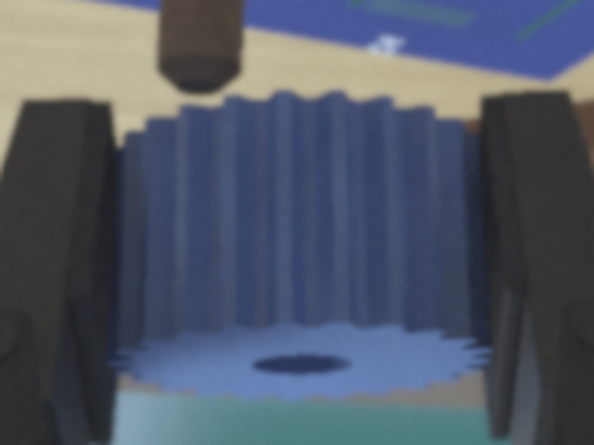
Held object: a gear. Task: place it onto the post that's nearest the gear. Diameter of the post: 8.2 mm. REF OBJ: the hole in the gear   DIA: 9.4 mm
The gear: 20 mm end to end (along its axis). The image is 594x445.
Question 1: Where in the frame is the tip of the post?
(198,88)
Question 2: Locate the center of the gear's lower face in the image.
(299,153)
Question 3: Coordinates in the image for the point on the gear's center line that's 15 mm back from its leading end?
(301,307)
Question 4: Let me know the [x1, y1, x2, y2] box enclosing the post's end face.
[174, 79, 222, 96]
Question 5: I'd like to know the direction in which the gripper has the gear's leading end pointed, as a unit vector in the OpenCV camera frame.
[-0.02, -0.91, 0.42]
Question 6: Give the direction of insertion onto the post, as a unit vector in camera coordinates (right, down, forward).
[0.01, -0.91, 0.42]
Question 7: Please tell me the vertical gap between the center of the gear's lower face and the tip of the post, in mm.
3.6
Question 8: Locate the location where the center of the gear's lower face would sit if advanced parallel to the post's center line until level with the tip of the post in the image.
(300,117)
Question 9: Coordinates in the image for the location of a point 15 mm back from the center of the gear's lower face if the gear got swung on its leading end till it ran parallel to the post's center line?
(296,307)
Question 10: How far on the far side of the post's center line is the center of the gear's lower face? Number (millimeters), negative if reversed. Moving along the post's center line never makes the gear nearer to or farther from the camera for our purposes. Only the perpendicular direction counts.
7.4
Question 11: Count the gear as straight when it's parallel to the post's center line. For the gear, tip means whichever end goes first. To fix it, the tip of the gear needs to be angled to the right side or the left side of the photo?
It needs to be angled to the right side.
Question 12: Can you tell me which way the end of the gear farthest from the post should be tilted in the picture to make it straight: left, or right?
Left
